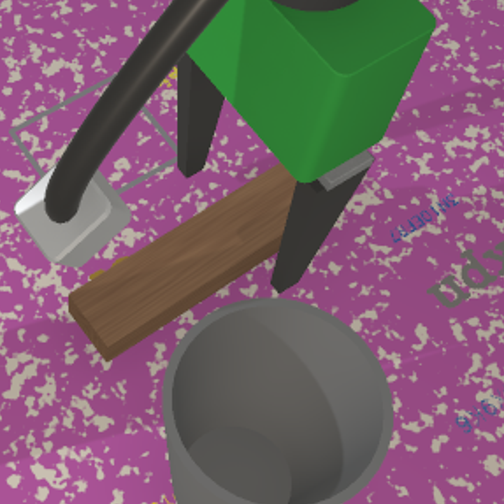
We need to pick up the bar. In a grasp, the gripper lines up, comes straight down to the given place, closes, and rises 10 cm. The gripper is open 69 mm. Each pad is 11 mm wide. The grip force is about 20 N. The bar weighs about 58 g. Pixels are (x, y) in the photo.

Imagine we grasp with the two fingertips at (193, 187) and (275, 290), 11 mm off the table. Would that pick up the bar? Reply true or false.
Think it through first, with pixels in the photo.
Way in: clear.
The fingers overlap it by 9 mm from their tips.
Width at the pads: 32 mm
Once gripped, the pads press on it head-on.
Weight: about 58 g
Center of mass: (207, 253), 16 mm horizontally from the middle of where it's gripped
The pads can hold that.
Answer: true
